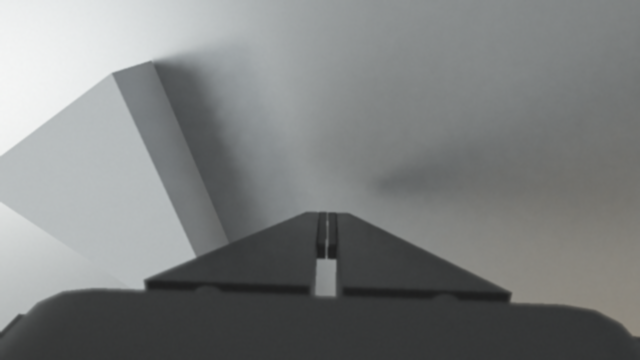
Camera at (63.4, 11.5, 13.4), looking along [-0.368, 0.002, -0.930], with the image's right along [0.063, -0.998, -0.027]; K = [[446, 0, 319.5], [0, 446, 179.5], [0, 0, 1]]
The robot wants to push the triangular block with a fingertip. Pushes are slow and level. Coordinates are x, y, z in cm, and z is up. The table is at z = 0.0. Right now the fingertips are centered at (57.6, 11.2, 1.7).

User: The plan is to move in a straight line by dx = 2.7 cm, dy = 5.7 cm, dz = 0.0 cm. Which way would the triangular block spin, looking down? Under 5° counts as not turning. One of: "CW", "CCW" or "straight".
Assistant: CCW

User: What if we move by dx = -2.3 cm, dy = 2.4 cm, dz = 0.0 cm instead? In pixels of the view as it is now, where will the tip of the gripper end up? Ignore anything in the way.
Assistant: (245, 277)
